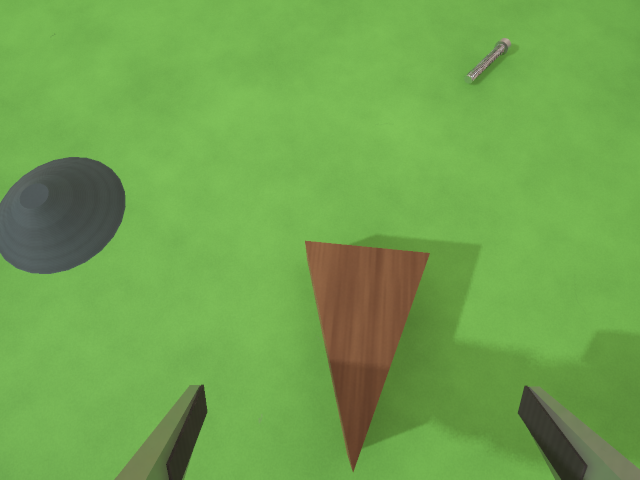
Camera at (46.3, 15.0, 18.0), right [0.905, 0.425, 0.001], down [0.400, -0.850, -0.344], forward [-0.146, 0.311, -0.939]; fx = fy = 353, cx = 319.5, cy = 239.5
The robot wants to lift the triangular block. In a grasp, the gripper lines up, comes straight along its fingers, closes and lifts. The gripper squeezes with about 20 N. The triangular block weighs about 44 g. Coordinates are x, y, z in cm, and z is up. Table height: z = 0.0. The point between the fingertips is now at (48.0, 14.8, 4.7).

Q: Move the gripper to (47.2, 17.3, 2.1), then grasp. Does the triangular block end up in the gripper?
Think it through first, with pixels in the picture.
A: Open fingertips: (237, 327) and (483, 328)
Their height above the table: 2.1 cm
Way in: clear.
The fingers overlap it by 1.6 cm from their tips.
Width at the pads: 3.6 cm
Once gripped, the pads press on it about 20° from head-on.
Weight: about 44 g
Center of mass: (359, 317)
The pads can hold that.
Answer: Yes
